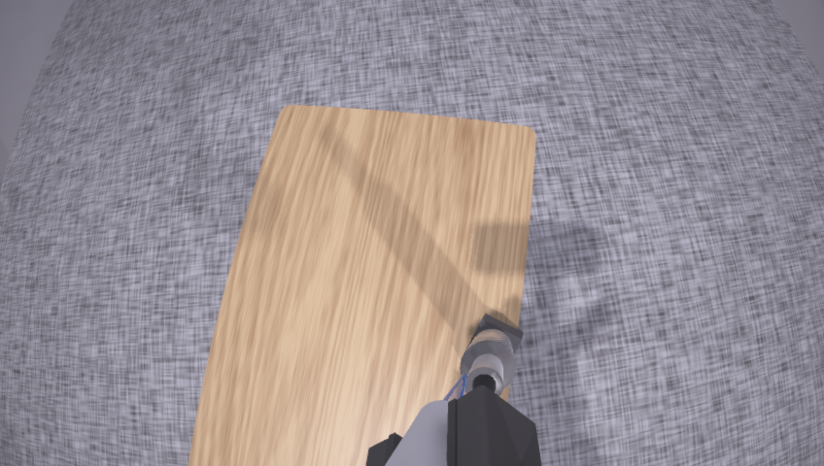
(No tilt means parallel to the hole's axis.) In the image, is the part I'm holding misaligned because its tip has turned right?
Yes
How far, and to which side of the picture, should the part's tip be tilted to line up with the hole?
2° to the left
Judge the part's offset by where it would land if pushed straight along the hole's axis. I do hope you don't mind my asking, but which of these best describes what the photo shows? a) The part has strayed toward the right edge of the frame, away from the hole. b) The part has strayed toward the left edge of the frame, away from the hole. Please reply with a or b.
b
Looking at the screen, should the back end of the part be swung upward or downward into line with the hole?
upward
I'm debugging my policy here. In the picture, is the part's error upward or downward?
Upward
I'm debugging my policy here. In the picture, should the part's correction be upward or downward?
Downward
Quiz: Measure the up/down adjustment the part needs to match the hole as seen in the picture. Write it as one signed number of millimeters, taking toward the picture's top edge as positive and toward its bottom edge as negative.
-8.4 mm
